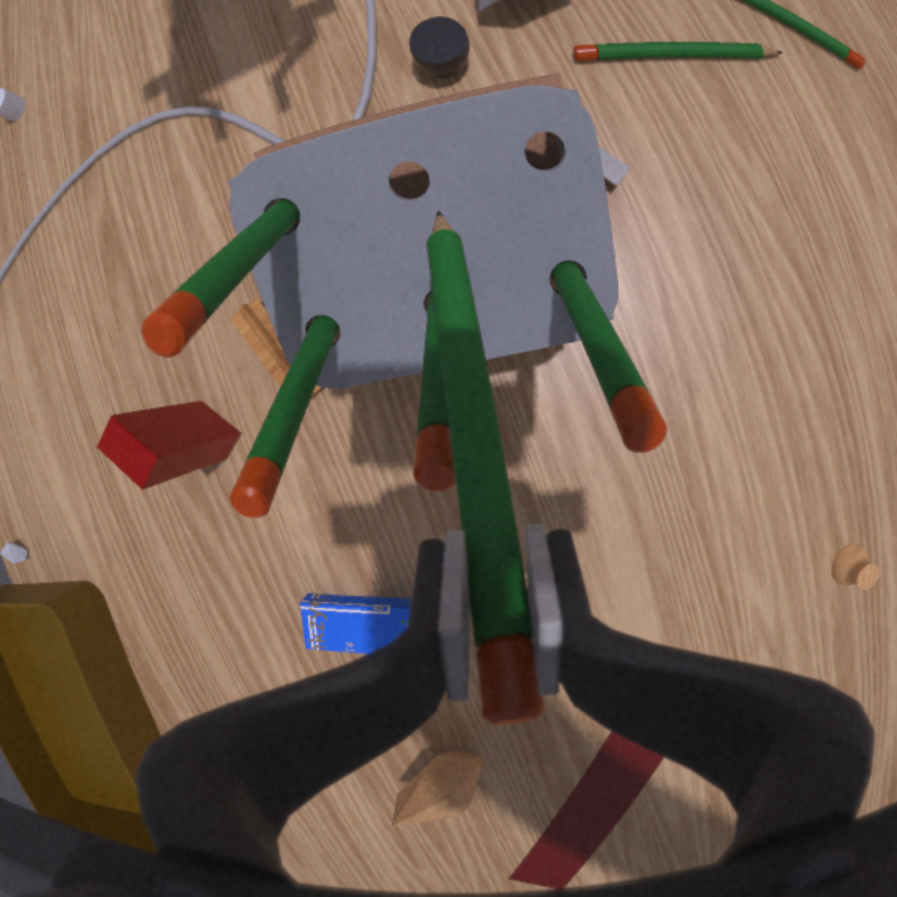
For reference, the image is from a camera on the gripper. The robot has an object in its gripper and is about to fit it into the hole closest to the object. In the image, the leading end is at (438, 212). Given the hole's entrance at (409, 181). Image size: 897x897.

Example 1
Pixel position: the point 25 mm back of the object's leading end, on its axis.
(450, 278)
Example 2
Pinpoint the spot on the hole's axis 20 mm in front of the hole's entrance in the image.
(403, 197)
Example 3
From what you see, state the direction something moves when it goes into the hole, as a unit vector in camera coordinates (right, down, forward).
[0.05, -0.52, 0.85]
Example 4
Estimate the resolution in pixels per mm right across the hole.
4.0
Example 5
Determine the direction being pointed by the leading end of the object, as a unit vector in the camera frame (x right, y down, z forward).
[-0.07, -0.76, 0.64]
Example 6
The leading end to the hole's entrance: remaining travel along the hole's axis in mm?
Hard to tell when looking along the axis: roughly 9 to 24 mm. A side view would settle it.
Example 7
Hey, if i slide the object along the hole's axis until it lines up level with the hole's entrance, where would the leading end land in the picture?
(439, 201)
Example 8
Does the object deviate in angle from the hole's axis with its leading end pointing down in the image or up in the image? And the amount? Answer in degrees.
18° up
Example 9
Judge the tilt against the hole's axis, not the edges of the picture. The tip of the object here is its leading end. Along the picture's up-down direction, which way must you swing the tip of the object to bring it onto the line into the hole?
Downward
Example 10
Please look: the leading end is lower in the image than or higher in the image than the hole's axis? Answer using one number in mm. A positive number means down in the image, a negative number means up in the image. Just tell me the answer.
5.2
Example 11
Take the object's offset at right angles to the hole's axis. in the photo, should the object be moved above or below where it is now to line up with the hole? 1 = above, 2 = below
1
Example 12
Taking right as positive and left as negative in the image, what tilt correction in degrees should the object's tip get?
6°
